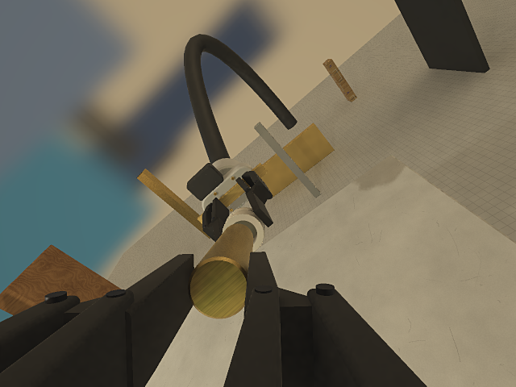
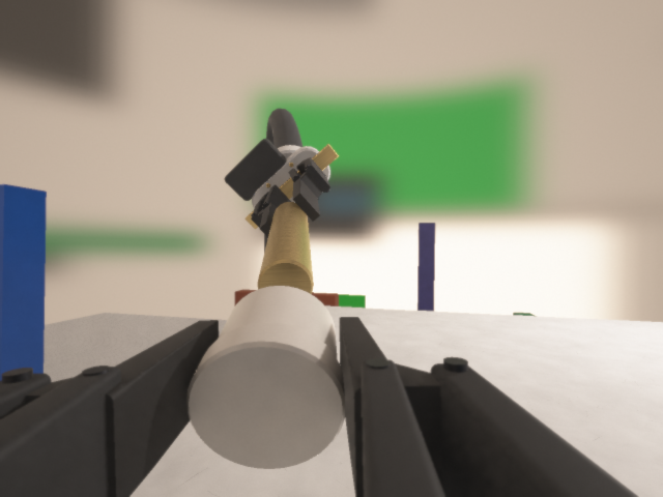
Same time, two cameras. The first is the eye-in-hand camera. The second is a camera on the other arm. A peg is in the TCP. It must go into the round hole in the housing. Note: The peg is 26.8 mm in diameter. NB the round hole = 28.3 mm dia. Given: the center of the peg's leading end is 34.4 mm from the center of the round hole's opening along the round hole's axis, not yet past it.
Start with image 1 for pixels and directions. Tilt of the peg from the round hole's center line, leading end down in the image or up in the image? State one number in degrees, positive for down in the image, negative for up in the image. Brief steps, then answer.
Leading end at (238, 238)
50 mm back along its center line: (233, 251)
If it were straight, that would be at (231, 256)
The difference has a component of 5.1 px up in the image
At about 1.44 px/mm, that's 5.1 / 1.44 = 3.5 mm
Its back end leans asin(3.5 / 50) = 4° that way, so its leading end points down in the image
Answer: 4

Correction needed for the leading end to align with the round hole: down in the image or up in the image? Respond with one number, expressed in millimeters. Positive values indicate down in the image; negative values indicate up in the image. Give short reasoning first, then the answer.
Leading end at (238, 238), round hole at (243, 234)
Gap along the axis ≈ 34.4 mm
Pushed straight in, it lands at (241, 230)
Its miss has a component of 4.3 px up in the image
Scale that way ≈ 0.99 px/mm
Offset = 4.3 / 0.99 = 4.3 mm
Answer: 4.3

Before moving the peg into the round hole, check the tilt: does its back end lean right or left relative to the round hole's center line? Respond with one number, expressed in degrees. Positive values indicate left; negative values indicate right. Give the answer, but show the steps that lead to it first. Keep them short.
Leading end at (238, 238)
50 mm back along its center line: (233, 251)
If it were straight, that would be at (231, 256)
The difference has a component of 1.6 px right
At about 1.47 px/mm, that's 1.6 / 1.47 = 1.1 mm
Its back end leans asin(1.1 / 50) = 1° that way, so its leading end points left
Answer: -1
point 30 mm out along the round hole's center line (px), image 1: (240, 242)
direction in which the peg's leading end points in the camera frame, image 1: [0.01, -0.01, 1.00]
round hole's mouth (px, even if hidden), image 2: (281, 334)
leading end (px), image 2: (285, 286)
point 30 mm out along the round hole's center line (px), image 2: (288, 299)
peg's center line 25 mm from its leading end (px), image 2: (287, 265)
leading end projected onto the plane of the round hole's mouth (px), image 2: (276, 324)
